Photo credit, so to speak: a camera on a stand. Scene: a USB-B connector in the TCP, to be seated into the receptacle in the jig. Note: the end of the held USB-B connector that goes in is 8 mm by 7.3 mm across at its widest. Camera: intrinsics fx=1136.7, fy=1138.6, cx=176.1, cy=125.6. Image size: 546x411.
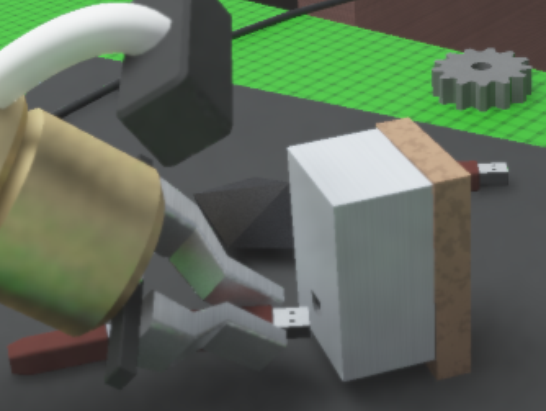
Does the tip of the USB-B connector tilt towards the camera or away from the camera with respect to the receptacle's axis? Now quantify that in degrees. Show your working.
If it were straight, the USB-B connector would be seen about 76° from end-on
It's seen about 90° from end-on
Its back end leans 90 - 76 = 14° away from the camera, so its tip points towards the camera
=> towards, 14°
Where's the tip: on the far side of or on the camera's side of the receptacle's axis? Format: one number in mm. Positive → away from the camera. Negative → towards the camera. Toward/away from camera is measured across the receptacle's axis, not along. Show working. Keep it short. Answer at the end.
Tip at [310, 323], receptacle at [316, 305]
Gap along the axis ≈ 5.0 mm
Pushed straight in, it lands at [324, 320]
Its miss has a component of 4.6 px towards the camera
Scale that way ≈ 0.77 px/mm
Offset = 4.6 / 0.77 = 6.0 mm
=> -6.0
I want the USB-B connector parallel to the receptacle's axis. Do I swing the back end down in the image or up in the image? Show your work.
Tip at [310, 323]
10 mm back along its center line: [279, 325]
If it were straight, that would be at [281, 330]
The difference has a component of 5.2 px up in the image
At about 3.12 px/mm, that's 5.2 / 3.12 = 1.7 mm
Its back end leans asin(1.7 / 10) = 10° that way, so its tip points down in the image
=> down
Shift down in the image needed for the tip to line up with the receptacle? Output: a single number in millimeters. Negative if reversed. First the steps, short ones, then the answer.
Tip at [310, 323], receptacle at [316, 305]
Gap along the axis ≈ 5.0 mm
Pushed straight in, it lands at [324, 320]
Its miss has a component of 16.1 px down in the image
Scale that way ≈ 3.08 px/mm
Offset = 16.1 / 3.08 = 5.2 mm
=> -5.2
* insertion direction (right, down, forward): [0.97, -0.19, 0.17]
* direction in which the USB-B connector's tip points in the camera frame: [0.99, -0.08, -0.10]
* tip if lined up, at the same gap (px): [302, 308]
